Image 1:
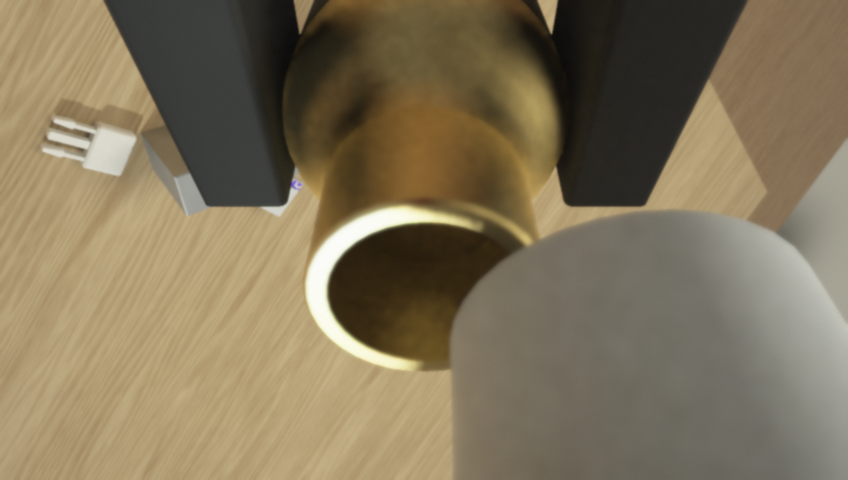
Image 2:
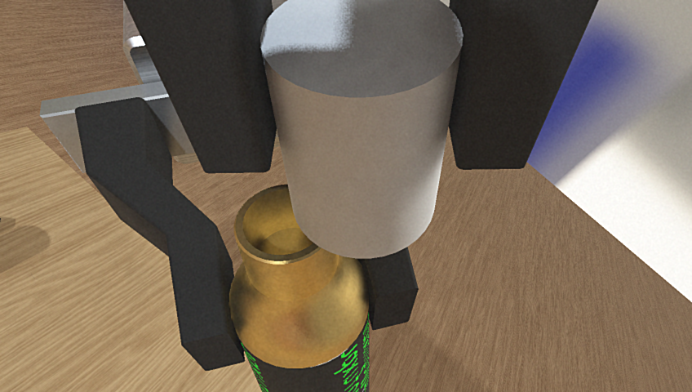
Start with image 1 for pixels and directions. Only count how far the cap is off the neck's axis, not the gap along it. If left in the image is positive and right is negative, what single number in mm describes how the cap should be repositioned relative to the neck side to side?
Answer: +13.1 mm
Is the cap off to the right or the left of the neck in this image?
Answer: The right
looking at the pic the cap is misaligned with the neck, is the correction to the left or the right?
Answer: to the left
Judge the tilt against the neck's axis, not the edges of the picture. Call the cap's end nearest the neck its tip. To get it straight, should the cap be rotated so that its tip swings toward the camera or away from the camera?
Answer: Away from the camera
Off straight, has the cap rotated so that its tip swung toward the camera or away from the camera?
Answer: Toward the camera
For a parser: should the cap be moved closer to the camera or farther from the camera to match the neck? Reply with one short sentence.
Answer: It should be moved closer to the camera.
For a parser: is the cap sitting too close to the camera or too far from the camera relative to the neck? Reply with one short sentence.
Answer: It is too far from the camera.
